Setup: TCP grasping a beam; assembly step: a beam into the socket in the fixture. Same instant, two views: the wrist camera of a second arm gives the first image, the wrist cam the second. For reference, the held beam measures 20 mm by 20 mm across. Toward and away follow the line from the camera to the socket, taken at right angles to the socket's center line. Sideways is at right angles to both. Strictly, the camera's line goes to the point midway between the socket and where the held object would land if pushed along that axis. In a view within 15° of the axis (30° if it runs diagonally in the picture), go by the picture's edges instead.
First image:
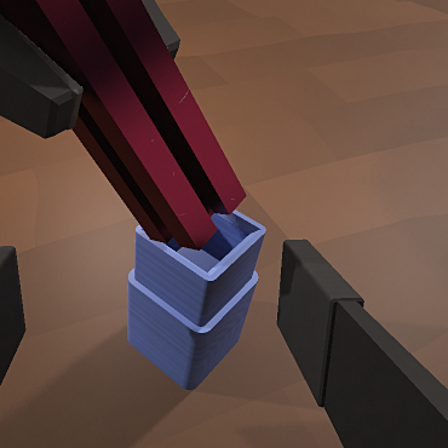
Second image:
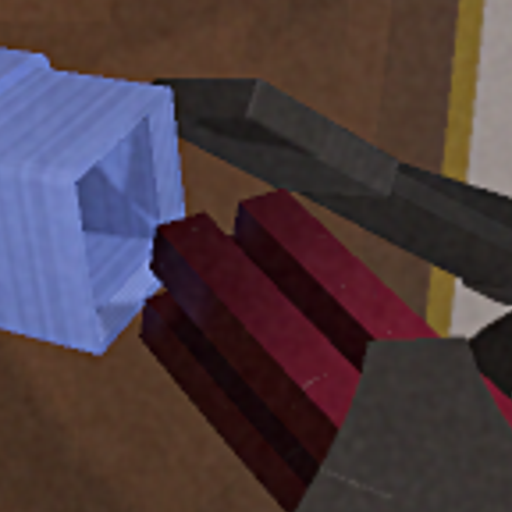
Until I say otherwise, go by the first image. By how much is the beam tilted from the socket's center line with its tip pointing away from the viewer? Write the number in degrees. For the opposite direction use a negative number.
-5
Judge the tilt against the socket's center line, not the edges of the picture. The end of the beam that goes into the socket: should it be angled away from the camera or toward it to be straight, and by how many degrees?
Away from the camera, 5°
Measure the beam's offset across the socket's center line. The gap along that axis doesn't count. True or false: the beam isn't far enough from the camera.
True
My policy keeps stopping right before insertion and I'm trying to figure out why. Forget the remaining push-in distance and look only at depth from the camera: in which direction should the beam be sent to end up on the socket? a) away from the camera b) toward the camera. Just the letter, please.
a
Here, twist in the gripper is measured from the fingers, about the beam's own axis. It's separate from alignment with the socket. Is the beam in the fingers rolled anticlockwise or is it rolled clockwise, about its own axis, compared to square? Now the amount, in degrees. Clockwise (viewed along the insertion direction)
Clockwise, 8°
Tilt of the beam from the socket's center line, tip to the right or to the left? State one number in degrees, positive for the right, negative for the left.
34
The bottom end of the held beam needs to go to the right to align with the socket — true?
Yes
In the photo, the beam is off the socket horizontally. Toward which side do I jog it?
The right side
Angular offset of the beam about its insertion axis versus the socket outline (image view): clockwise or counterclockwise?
clockwise
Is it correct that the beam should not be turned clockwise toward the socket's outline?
Yes
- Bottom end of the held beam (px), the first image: (196,218)
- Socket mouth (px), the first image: (201,229)
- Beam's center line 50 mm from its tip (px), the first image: (87,43)
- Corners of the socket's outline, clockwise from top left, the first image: (150,229), (195,196), (251,229), (208,267)
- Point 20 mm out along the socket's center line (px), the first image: (210,173)
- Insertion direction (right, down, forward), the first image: [-0.05, 0.71, 0.70]
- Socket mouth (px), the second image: (133,218)
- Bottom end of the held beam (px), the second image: (211,263)
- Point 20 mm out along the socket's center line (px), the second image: (273,244)
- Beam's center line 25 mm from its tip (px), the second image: (324,385)
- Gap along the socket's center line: 10 mm
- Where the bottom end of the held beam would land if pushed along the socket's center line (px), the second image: (145,250)
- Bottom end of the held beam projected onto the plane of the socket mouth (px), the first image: (193,244)
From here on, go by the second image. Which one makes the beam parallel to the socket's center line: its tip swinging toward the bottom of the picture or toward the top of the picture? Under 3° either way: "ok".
Down
